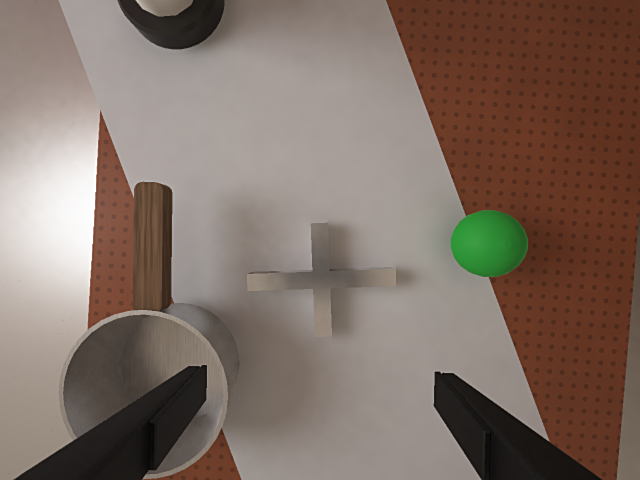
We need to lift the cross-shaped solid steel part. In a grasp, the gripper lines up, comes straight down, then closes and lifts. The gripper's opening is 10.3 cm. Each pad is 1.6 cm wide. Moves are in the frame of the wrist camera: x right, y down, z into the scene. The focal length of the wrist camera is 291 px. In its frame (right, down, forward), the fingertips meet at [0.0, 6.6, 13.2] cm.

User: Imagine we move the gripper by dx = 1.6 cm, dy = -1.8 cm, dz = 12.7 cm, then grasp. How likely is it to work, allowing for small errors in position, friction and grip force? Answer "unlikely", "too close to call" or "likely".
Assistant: unlikely

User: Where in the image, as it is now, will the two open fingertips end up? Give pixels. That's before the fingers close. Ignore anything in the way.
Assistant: [280, 292] and [396, 295]

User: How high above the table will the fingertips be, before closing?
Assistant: 1.2 cm

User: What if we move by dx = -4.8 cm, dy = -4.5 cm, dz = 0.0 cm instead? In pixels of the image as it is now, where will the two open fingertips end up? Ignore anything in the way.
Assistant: [102, 283] and [328, 288]
